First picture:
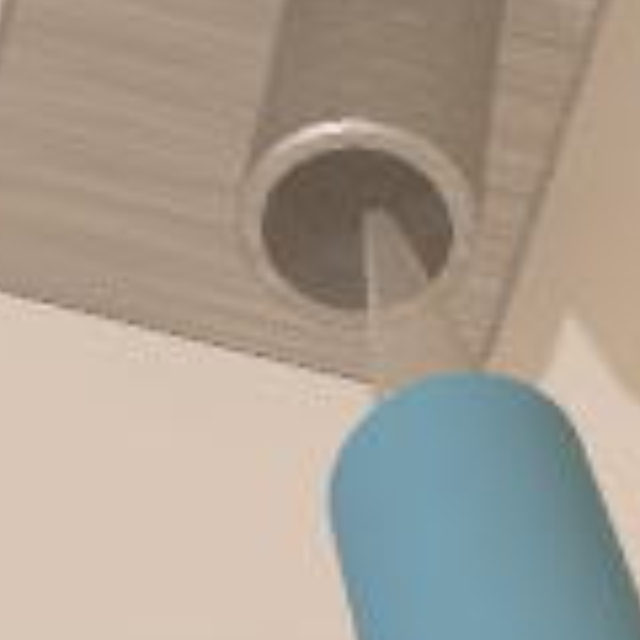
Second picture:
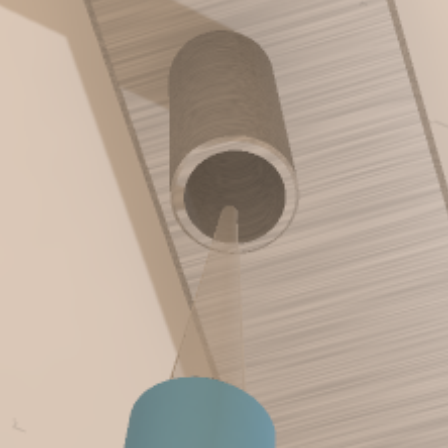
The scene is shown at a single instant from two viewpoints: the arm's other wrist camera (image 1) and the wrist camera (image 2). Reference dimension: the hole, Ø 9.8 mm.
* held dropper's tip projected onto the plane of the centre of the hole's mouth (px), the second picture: (229, 209)
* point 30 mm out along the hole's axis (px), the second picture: (256, 387)
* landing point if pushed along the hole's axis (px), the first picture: (378, 217)
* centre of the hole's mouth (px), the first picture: (356, 230)
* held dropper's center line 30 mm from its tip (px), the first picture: (471, 531)
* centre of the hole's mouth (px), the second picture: (234, 197)
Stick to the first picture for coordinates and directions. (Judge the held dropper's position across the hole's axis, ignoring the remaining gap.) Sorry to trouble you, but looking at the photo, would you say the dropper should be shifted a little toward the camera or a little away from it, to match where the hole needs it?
away
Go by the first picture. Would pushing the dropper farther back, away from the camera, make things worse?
No
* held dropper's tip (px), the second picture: (229, 211)
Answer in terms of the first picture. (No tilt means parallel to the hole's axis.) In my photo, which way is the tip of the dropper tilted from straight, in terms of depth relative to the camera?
Away from the camera
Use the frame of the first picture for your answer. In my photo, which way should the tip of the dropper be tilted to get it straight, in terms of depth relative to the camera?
Toward the camera
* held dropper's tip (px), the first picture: (378, 220)
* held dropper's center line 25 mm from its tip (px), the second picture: (203, 416)
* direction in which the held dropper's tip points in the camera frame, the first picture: [-0.22, -0.30, 0.93]
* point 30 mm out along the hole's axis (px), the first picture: (293, 610)
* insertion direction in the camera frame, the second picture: [0.03, -0.24, 0.97]
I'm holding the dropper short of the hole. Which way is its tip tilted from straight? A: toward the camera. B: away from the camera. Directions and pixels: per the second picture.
A
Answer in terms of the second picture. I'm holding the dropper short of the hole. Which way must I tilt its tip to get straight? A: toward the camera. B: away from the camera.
B
